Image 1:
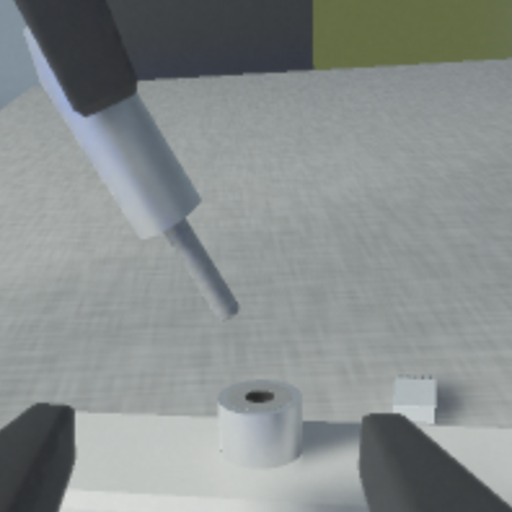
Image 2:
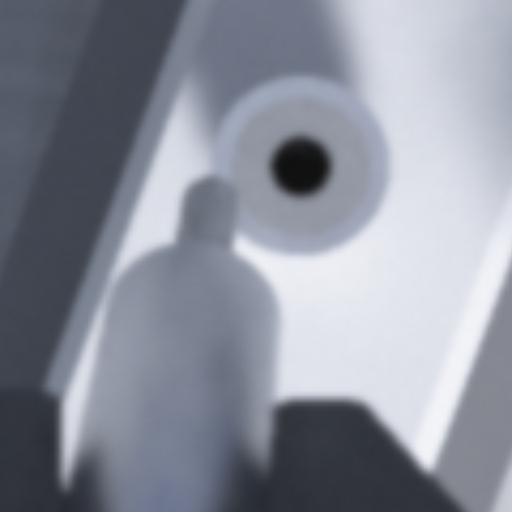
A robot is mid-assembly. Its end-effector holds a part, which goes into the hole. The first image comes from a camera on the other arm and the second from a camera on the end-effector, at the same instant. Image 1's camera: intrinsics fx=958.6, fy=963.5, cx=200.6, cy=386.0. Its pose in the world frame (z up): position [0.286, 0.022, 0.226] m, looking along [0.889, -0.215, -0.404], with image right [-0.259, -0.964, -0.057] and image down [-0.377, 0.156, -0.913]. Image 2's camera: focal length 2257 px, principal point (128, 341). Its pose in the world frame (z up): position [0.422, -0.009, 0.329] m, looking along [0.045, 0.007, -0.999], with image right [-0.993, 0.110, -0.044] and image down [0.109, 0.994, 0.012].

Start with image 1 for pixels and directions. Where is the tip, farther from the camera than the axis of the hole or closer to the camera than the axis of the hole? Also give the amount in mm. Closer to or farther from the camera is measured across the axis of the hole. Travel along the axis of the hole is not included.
5.8 mm farther
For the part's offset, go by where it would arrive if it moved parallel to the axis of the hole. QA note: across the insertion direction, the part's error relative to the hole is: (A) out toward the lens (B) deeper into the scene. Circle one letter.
B
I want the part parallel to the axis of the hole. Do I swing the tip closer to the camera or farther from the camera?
Closer
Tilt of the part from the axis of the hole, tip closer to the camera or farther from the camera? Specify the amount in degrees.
2° farther
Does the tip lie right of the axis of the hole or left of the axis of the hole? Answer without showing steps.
Left
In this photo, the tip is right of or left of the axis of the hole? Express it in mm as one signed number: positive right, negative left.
-4.0
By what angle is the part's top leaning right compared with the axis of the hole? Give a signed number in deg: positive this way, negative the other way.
-28
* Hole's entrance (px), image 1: (259, 396)
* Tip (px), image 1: (230, 315)
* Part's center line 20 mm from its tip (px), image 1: (163, 206)
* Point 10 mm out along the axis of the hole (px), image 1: (257, 336)
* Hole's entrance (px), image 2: (301, 166)
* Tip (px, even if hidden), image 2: (211, 198)
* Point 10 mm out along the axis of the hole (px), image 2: (305, 157)
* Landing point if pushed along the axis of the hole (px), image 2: (212, 206)
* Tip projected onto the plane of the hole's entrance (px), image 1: (233, 382)
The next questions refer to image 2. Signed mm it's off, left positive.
6.4 mm
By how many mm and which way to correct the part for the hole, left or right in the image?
6.4 mm right
